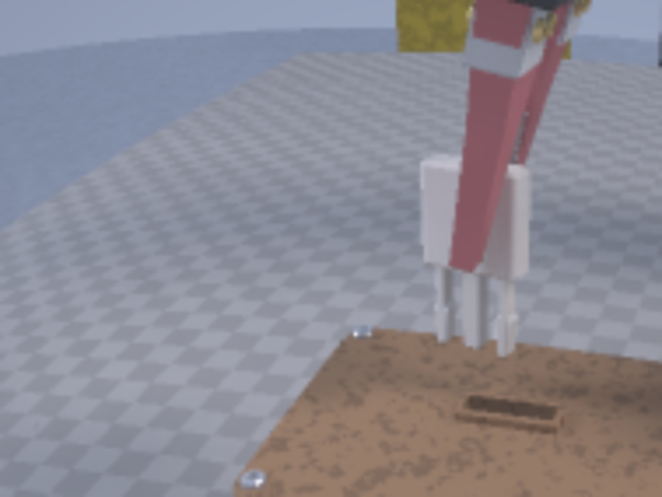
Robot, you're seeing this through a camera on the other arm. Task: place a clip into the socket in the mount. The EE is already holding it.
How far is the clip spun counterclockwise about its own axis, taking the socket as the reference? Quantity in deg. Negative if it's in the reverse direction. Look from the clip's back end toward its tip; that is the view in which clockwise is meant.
-15
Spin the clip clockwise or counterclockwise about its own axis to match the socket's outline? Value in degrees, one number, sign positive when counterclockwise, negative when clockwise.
15
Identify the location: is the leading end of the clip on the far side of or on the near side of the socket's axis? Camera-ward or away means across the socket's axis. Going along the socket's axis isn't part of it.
far side
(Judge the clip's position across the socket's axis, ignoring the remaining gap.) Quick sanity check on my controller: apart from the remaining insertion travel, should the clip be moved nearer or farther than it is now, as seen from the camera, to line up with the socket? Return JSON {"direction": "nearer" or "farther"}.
{"direction": "nearer"}
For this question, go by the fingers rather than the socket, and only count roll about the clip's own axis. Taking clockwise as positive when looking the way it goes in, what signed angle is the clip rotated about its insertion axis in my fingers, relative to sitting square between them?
15°
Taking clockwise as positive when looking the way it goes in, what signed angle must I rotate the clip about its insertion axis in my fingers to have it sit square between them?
-15°
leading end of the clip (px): [475, 344]
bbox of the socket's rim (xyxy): [463, 395, 557, 420]
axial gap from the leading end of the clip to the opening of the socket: 9 mm
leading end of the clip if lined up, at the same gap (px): [510, 372]
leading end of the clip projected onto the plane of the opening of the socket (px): [476, 378]
